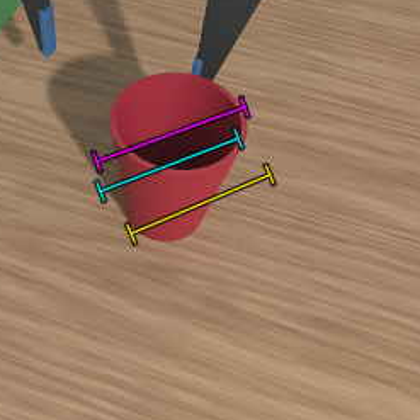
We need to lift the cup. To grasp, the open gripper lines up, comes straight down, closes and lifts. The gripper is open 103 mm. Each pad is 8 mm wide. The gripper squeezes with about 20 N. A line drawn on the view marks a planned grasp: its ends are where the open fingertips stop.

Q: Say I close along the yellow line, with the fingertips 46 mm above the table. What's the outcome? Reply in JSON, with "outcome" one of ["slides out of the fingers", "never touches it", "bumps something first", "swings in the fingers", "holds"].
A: {"outcome": "slides out of the fingers"}
